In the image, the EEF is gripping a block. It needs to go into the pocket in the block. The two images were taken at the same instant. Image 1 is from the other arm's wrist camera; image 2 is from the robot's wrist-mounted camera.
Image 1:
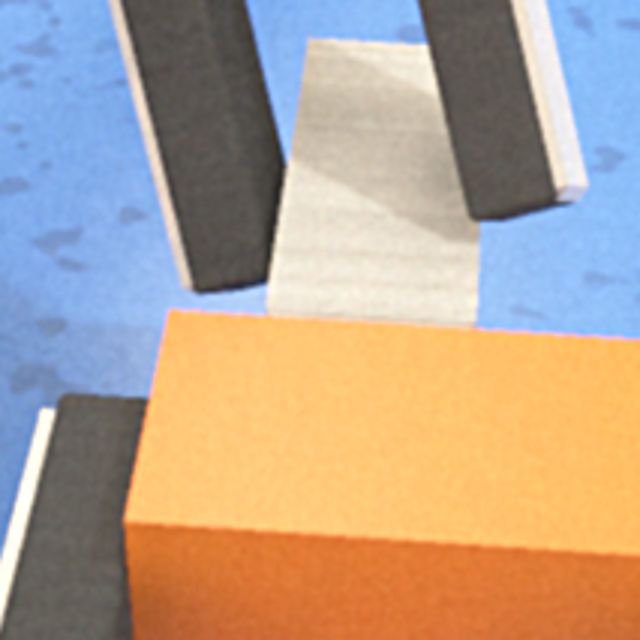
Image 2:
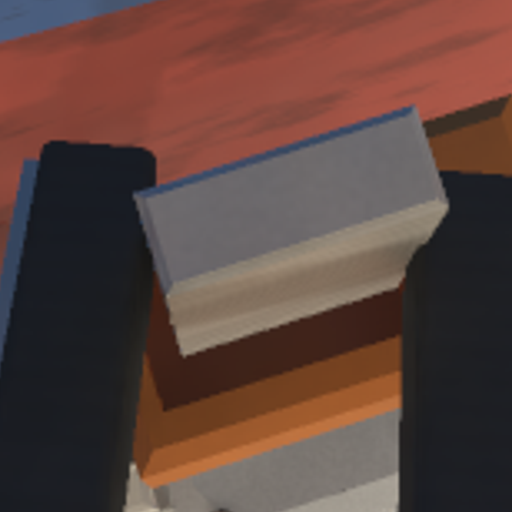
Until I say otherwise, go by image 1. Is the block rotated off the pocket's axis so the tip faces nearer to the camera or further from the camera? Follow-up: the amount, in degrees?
further, 1°
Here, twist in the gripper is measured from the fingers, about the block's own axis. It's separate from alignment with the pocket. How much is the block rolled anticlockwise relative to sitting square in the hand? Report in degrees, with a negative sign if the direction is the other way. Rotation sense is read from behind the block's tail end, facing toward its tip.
22
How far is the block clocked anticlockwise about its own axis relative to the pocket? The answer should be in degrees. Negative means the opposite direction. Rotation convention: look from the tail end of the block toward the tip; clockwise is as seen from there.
0
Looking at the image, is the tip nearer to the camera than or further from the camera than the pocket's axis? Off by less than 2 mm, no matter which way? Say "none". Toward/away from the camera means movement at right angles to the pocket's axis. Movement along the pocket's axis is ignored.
none
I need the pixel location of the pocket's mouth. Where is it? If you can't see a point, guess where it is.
(358, 406)
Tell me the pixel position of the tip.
(369, 349)
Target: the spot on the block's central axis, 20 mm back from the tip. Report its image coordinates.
(382, 220)
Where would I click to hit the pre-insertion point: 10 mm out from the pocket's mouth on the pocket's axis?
(365, 336)
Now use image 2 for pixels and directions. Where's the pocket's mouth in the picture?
(273, 302)
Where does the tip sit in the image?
(277, 283)
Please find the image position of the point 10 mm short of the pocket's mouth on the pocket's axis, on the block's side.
(274, 289)
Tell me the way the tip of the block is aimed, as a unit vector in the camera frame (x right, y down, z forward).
[-0.04, 0.08, 1.00]
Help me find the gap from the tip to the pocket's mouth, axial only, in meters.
0.0088 m
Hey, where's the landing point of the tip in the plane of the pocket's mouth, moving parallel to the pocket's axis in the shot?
(275, 295)
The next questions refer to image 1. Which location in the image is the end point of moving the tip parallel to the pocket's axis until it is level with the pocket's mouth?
(363, 411)
